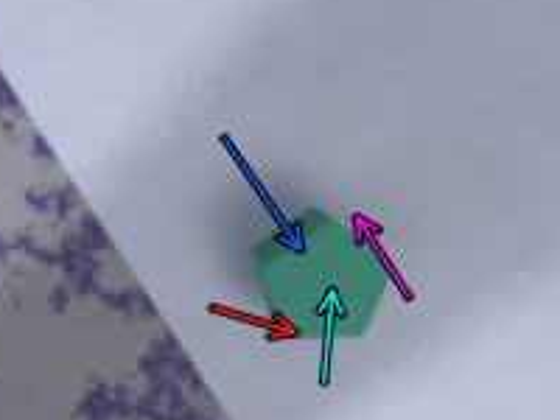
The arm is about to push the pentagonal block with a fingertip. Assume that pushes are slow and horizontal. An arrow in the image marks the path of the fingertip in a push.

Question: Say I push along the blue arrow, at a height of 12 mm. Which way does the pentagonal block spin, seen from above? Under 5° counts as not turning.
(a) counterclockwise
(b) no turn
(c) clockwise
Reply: b
